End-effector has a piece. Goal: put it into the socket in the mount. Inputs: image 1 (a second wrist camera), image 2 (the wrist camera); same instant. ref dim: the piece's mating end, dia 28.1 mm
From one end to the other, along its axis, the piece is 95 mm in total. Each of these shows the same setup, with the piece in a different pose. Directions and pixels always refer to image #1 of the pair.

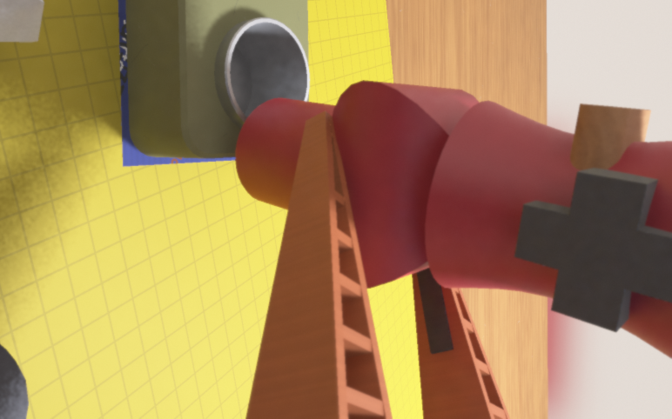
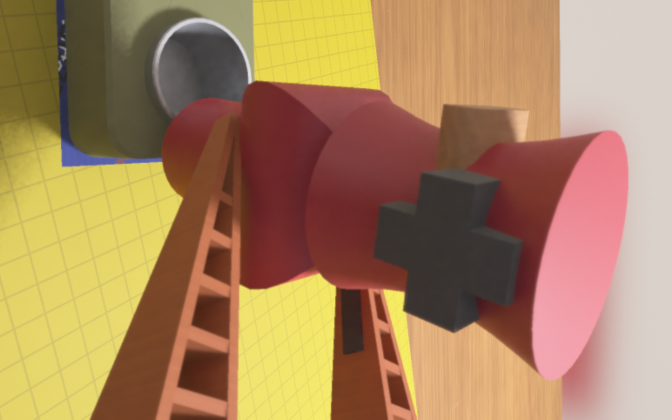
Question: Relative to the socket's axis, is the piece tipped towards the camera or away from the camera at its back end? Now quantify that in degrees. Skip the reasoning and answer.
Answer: away, 2.8°

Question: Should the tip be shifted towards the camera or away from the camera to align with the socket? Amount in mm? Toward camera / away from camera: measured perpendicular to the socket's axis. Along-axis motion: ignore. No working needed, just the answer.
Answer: away, 4 mm

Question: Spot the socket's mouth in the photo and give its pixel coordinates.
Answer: (271, 76)

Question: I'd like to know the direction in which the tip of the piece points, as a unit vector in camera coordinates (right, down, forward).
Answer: [-0.70, -0.18, 0.69]

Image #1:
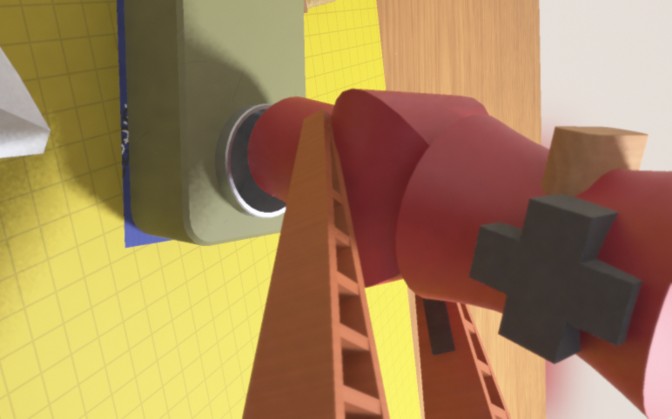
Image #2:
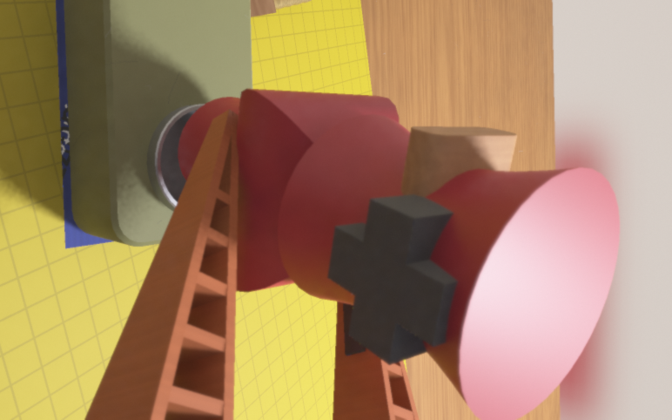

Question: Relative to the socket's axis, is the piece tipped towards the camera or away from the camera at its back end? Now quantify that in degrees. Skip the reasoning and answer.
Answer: towards, 6.2°

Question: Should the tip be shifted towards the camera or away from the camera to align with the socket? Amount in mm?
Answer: towards, 2 mm

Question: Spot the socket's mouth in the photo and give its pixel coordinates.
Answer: (270, 160)

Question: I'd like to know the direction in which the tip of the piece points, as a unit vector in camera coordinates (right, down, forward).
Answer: [-0.57, -0.24, 0.78]

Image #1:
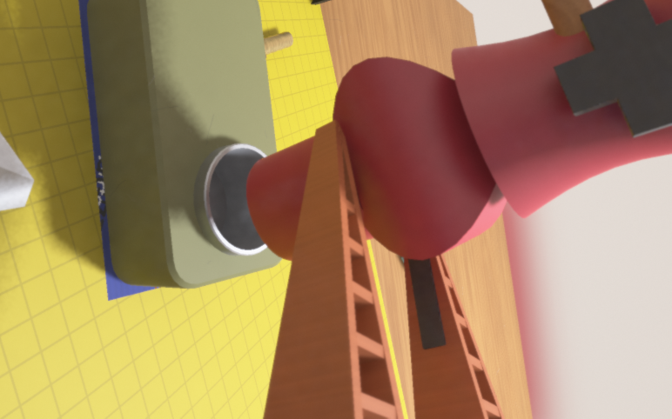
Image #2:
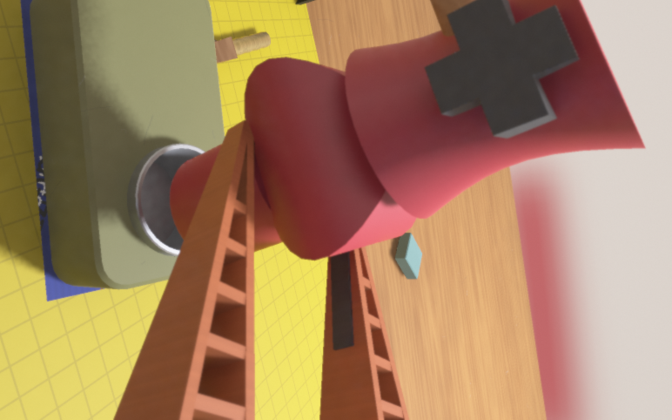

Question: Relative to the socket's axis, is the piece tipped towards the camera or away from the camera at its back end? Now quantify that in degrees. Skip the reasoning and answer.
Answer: away, 10.0°

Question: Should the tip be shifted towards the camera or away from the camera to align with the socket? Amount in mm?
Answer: away, 3 mm

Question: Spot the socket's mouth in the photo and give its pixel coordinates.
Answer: (247, 198)

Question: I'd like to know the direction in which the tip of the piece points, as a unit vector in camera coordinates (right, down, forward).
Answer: [-0.78, 0.35, 0.52]

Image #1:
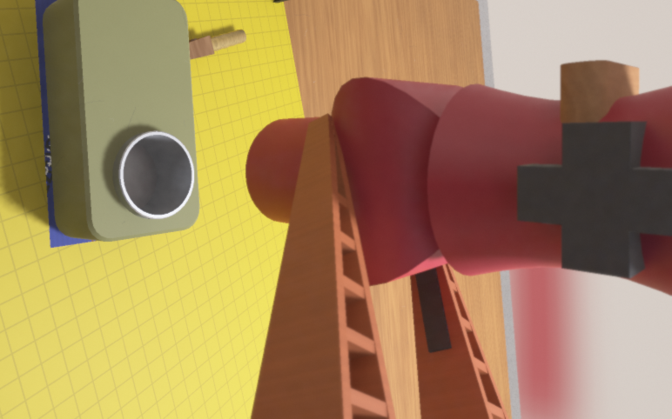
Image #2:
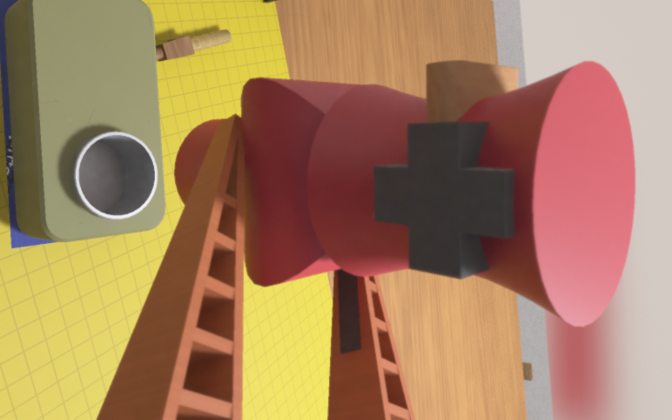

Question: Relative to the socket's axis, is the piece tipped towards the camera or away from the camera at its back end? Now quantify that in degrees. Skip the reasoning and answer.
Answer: towards, 0.8°

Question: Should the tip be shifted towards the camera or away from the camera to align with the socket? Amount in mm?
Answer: away, 2 mm

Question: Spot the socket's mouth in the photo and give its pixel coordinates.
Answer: (159, 174)

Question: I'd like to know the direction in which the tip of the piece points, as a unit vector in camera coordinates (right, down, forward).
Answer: [-0.67, -0.02, 0.74]

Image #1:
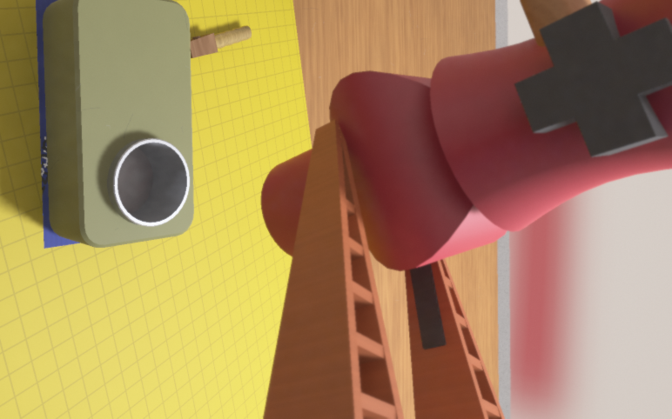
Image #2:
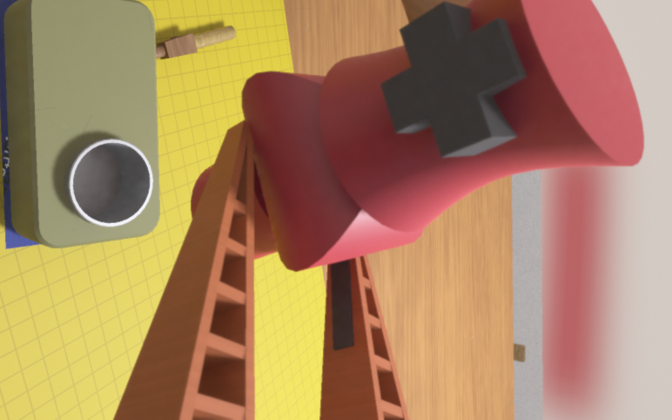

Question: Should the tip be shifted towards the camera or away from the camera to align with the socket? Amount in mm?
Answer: towards, 4 mm

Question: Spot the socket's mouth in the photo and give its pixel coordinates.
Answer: (153, 182)

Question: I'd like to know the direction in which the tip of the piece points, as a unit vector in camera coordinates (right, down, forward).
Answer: [-0.64, 0.33, 0.69]
